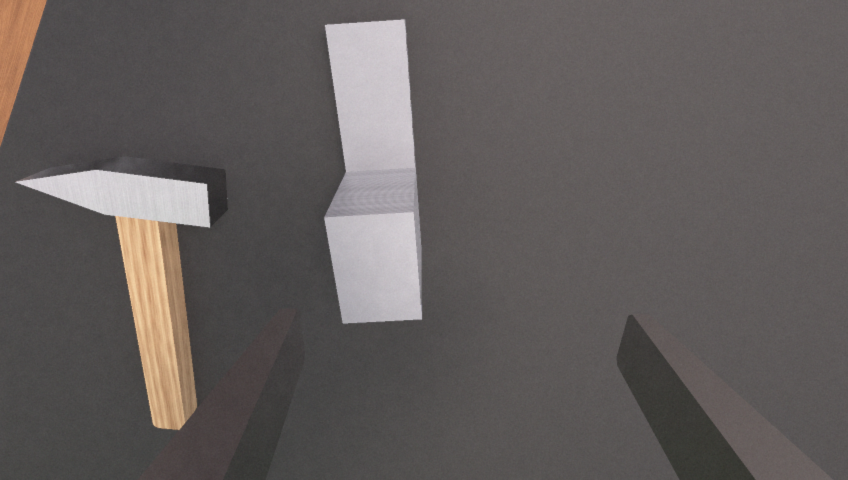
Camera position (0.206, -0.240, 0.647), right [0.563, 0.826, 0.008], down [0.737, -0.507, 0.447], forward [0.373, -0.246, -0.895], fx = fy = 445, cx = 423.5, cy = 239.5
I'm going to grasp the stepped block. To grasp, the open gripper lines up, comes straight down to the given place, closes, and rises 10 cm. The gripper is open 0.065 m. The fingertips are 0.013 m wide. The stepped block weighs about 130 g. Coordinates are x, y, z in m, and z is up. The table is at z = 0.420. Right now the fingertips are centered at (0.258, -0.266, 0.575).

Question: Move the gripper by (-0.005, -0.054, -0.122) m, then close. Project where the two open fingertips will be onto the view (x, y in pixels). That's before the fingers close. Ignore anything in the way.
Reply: (270, 214) and (408, 216)

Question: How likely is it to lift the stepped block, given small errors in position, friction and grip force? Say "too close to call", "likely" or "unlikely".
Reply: unlikely

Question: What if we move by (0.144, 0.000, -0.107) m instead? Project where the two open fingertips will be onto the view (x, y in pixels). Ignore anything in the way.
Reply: (527, 383) and (647, 384)

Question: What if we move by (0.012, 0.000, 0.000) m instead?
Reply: (339, 368) and (643, 372)

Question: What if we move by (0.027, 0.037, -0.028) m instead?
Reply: (505, 268) and (750, 272)

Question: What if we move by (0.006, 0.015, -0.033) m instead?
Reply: (388, 243) and (631, 248)

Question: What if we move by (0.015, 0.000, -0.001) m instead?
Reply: (349, 376) and (648, 380)

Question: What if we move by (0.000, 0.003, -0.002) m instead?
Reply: (316, 318) and (631, 323)

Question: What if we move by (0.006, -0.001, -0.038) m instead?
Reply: (345, 263) and (573, 267)
